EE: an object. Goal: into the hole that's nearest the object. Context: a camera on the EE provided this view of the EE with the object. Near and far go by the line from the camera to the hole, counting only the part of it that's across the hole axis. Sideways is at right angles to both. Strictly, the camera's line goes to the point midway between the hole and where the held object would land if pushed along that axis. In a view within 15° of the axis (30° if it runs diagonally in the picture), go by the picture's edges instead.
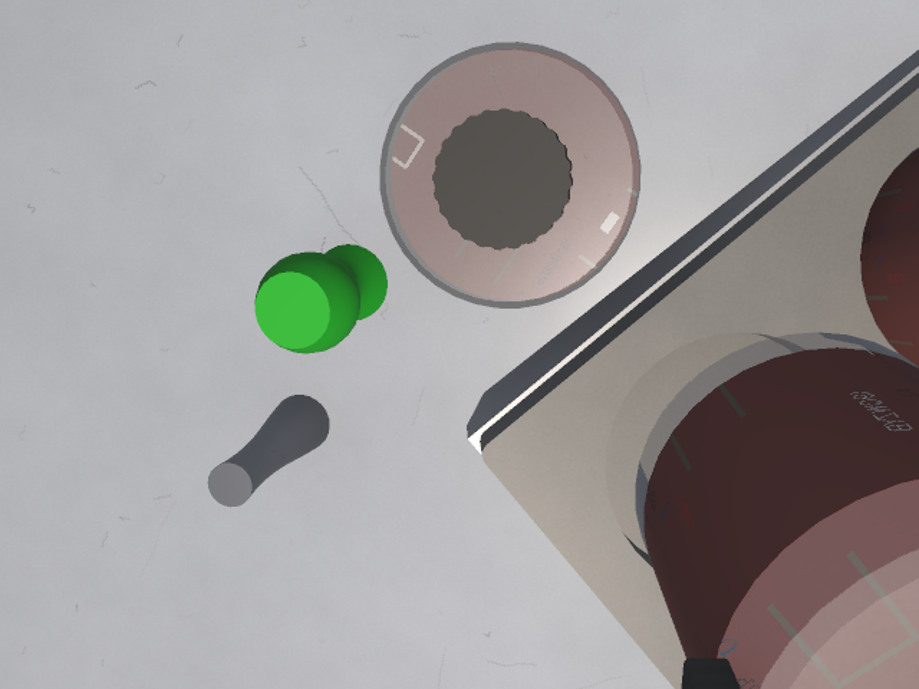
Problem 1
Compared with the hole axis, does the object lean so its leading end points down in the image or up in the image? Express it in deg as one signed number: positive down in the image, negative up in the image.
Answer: -13

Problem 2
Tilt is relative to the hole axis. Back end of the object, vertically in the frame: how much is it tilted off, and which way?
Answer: 13°, down

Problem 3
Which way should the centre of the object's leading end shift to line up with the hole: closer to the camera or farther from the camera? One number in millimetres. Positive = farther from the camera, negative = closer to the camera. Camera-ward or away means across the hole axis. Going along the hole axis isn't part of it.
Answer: 5.9

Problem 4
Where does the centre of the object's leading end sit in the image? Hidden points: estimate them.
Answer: (793, 482)

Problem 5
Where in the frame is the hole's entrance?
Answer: (738, 465)

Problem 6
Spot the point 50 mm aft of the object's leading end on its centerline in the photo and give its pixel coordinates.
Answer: (912, 637)

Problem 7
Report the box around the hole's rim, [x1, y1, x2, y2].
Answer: [605, 332, 871, 596]

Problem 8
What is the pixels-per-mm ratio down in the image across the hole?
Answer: 4.0

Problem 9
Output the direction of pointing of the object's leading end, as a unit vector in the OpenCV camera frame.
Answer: [0.00, -0.31, 0.95]

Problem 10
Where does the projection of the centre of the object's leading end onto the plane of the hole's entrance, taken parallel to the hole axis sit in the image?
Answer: (725, 442)
